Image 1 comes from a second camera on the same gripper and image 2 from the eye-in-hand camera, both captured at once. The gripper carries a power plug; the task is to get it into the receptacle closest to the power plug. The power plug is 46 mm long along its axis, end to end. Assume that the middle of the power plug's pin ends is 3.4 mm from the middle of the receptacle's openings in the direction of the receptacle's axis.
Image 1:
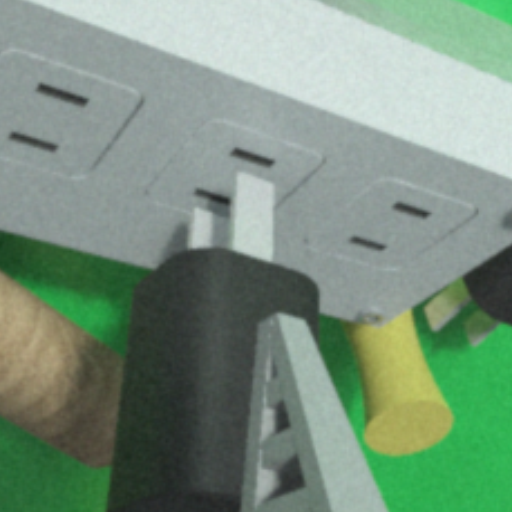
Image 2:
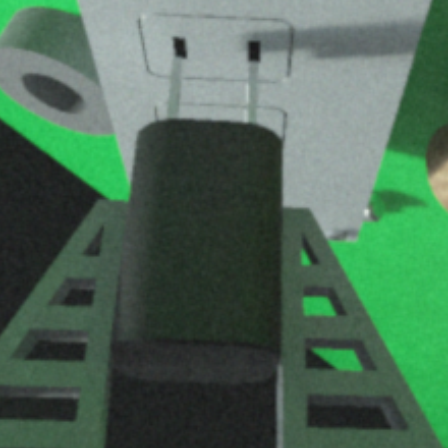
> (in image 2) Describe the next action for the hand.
Turn the power plug 4° anticlockwise, as seen from its back end. Then push it straight in.

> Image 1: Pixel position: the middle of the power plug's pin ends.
(231, 196)

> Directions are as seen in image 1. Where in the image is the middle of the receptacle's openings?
(232, 178)

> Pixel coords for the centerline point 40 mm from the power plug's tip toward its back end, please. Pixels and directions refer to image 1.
(215, 468)

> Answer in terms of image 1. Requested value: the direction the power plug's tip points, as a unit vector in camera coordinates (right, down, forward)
[0.01, -0.79, 0.61]

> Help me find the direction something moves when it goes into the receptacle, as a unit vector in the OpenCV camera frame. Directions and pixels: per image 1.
[0.00, -0.78, 0.62]

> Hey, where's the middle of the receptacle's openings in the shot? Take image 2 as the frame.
(217, 50)

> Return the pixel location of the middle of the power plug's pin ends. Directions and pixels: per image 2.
(215, 67)

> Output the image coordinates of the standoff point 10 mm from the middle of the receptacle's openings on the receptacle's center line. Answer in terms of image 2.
(212, 101)

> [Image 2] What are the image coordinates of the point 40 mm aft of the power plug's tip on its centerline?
(198, 314)

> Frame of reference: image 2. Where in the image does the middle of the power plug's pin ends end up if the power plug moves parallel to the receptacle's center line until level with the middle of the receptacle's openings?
(216, 50)

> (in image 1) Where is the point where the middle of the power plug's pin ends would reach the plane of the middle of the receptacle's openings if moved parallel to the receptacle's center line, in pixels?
(232, 177)
